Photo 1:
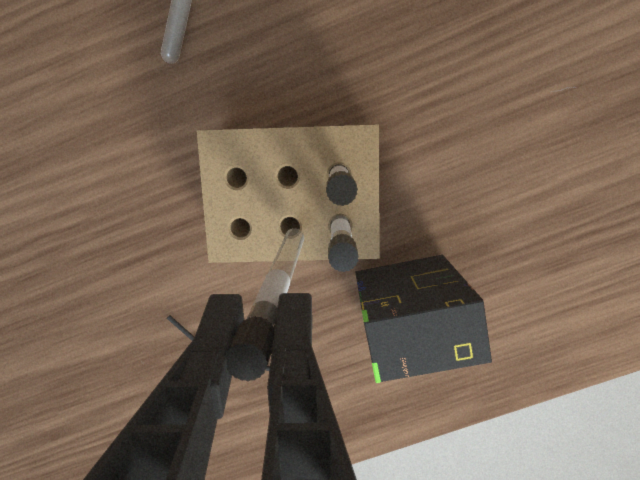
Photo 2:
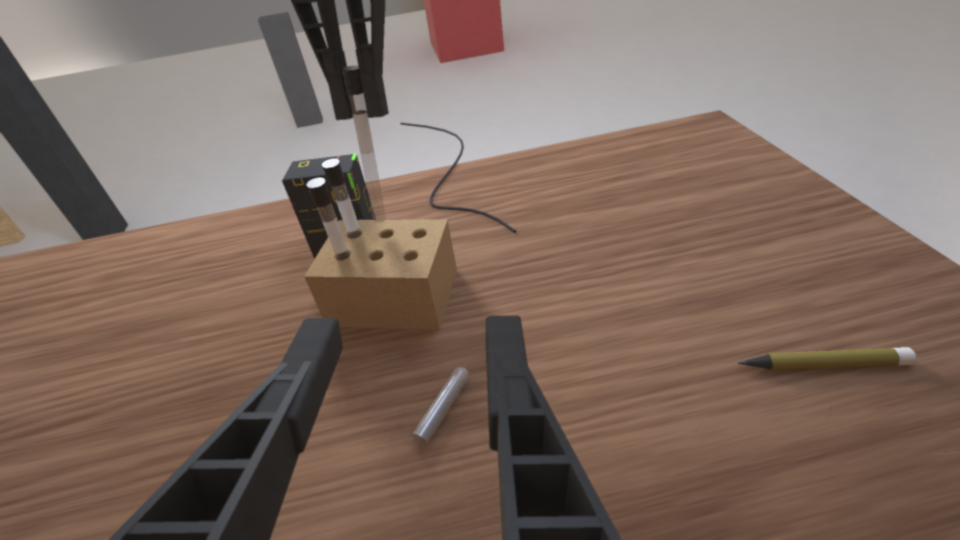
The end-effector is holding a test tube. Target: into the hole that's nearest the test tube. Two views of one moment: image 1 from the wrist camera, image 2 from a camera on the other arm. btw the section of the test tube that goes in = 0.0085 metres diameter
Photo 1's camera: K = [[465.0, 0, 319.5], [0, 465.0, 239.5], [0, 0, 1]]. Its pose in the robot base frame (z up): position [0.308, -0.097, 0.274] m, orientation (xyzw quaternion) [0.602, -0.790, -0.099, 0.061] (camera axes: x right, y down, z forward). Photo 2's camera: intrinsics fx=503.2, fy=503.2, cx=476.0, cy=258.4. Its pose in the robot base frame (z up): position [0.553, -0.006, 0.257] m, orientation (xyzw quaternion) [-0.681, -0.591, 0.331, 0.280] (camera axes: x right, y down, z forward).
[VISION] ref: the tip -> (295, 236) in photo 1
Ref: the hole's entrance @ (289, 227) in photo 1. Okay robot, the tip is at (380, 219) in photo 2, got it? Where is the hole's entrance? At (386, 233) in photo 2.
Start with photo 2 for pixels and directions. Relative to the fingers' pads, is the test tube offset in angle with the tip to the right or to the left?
Left

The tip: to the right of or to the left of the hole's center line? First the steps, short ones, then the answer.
Tip at (380, 219), hole at (386, 233)
Gap along the axis ≈ 9.7 mm
Pushed straight in, it lands at (383, 231)
Its miss has a component of 2.3 px to the left
Scale that way ≈ 1.49 px/mm
Offset = 2.3 / 1.49 = 1.5 mm
Answer: Left

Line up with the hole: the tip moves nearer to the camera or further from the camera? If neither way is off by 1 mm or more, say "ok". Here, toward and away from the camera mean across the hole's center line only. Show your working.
Photo 2: tip at (380, 219), hole at (386, 233)
Photo 1: tip at (295, 236), hole at (289, 227)
Let g be the gap along the axis, d the offset away from photo 2's camera, and s the offset to the right in photo 2
s ≈ -1.5 mm
In photo 2 it looks 10.1 mm out along the axis: 0.83 g + 0.55 d = 10.1
In photo 1 it looks 3.8 mm across the axis (right is positive): 0.78 d - 0.63 s = 3.8
Solving: g = 9.7 mm, d = 3.7 mm
Answer: Nearer

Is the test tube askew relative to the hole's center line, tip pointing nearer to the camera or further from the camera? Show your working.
If it were straight, the test tube would be seen about 58° from end-on
It's seen about 61° from end-on
Its back end leans 61 - 58 = 3° further from the camera, so its tip points nearer to the camera
Answer: Nearer
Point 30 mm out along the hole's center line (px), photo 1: (283, 242)
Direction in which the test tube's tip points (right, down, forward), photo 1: [0.07, -0.32, 0.95]
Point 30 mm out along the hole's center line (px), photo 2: (375, 196)
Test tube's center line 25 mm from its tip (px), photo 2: (373, 186)
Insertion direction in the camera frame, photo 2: [0.12, 0.77, 0.62]
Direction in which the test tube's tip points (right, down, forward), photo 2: [0.06, 0.82, 0.56]
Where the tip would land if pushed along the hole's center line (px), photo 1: (296, 232)

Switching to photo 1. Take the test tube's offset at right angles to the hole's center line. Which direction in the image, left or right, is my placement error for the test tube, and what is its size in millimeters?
Right, 3.1 mm
